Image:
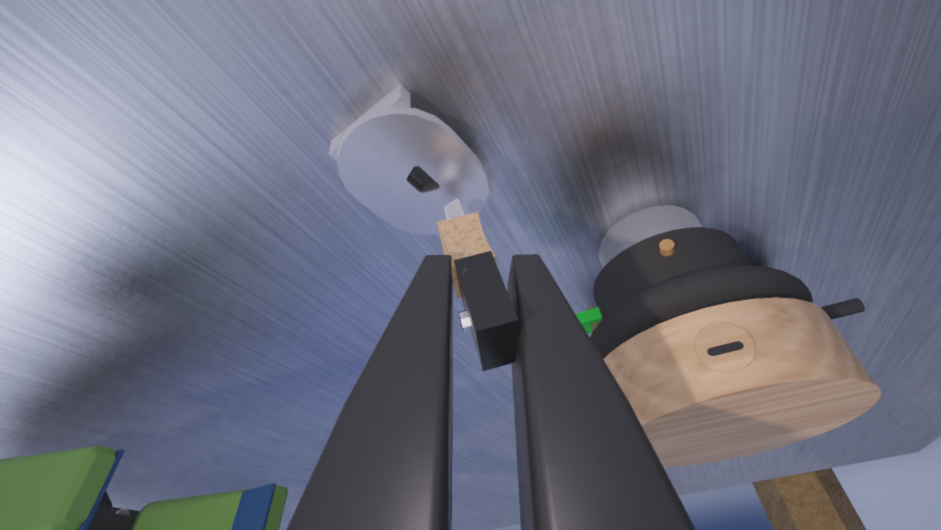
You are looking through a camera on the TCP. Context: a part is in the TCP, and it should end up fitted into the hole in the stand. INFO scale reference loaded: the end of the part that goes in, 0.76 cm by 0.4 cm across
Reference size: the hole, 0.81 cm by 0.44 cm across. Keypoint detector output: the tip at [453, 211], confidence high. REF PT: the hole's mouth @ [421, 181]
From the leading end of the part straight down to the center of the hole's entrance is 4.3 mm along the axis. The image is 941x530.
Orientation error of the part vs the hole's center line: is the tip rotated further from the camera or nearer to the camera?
further
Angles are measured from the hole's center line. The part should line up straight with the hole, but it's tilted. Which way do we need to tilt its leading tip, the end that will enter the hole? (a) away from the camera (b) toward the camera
b
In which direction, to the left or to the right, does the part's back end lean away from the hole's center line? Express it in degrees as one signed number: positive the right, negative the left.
9
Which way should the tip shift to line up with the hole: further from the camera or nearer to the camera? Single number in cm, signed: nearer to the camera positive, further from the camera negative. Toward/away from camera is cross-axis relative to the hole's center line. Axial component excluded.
0.63
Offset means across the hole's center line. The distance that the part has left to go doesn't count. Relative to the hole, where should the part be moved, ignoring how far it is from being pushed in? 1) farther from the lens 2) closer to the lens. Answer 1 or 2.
2
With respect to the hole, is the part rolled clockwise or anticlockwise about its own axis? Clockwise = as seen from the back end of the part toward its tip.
clockwise
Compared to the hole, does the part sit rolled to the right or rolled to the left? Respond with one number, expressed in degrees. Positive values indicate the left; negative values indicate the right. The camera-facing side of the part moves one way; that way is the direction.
-31
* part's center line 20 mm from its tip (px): [472, 268]
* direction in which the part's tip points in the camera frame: [-0.24, -0.70, 0.67]
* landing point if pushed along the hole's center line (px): [451, 199]
